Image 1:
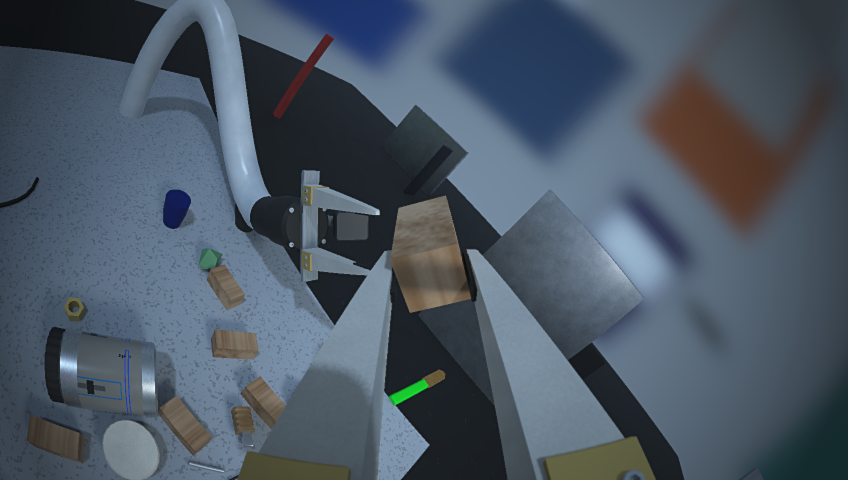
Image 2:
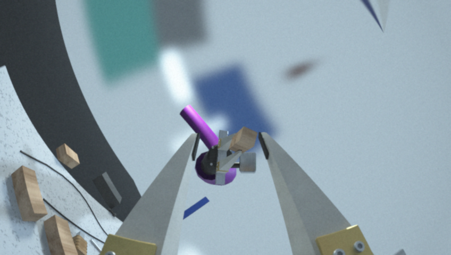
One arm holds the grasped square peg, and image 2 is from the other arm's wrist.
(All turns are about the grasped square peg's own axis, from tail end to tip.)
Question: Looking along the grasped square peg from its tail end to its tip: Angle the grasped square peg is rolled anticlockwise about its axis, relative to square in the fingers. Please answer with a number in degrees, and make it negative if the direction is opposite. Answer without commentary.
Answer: +15
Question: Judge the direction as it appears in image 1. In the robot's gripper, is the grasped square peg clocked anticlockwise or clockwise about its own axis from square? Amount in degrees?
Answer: 15° anticlockwise
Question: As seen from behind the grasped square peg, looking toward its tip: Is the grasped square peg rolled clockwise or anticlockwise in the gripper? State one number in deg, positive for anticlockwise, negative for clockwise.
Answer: +15
